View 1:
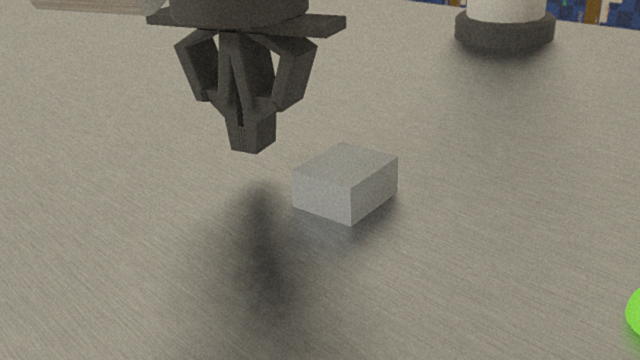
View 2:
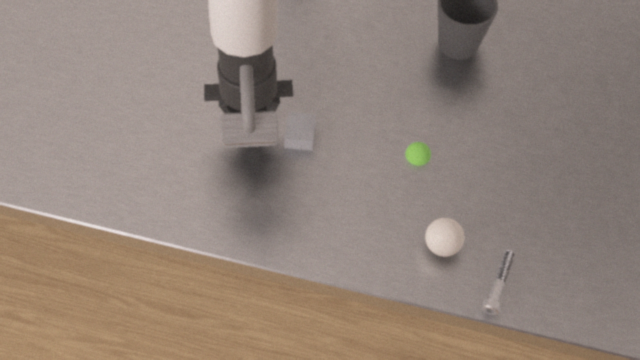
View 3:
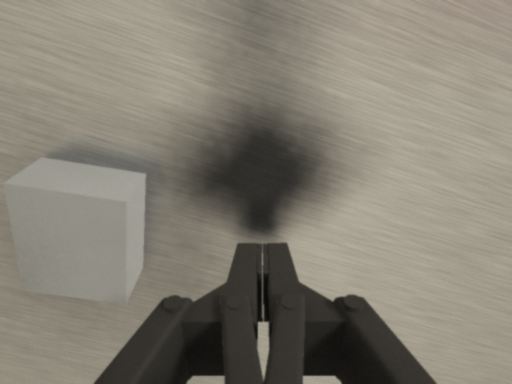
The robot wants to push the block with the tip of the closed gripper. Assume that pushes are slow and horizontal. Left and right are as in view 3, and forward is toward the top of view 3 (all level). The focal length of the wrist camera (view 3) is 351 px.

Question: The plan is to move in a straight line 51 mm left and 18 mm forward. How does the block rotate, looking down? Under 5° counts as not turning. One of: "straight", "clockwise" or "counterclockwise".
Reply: counterclockwise
